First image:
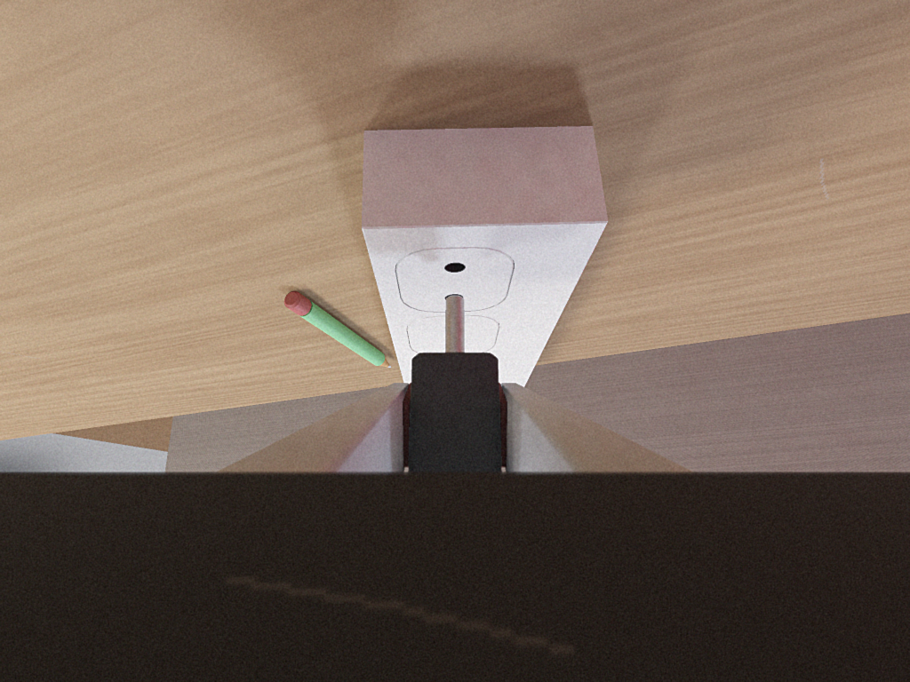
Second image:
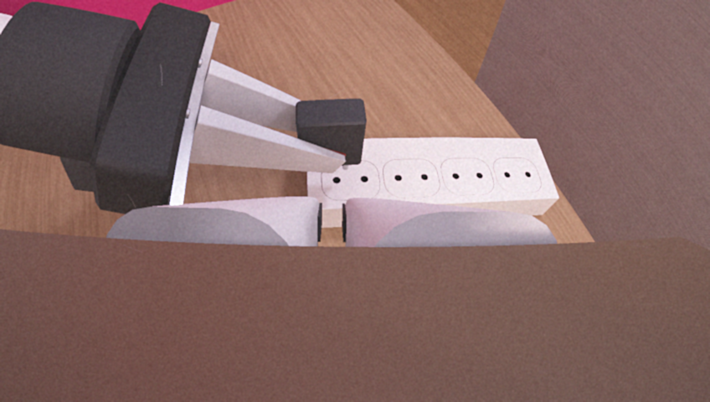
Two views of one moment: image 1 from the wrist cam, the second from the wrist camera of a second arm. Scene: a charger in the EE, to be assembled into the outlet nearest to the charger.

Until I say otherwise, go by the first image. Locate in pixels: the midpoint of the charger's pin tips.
(455, 314)

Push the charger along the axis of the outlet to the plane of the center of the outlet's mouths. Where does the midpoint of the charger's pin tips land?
(452, 260)

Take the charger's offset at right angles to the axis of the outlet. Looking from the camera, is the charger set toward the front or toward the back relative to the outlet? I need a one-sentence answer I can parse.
It is set toward the front.

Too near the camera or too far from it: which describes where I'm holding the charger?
Too near the camera.

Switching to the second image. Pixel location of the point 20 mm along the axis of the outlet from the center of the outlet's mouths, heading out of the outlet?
(352, 162)

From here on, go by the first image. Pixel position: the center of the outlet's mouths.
(454, 283)

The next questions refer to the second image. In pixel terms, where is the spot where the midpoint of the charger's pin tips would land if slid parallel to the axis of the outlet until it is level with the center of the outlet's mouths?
(330, 181)

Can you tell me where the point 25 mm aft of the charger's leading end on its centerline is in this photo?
(330, 145)

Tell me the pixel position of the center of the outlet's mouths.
(350, 179)

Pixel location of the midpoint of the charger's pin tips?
(330, 168)

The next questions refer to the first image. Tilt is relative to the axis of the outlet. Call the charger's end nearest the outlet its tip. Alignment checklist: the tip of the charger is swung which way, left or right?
right

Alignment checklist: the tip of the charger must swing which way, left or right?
left

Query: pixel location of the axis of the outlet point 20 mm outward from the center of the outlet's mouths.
(457, 350)

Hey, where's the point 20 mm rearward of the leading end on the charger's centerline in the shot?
(455, 392)
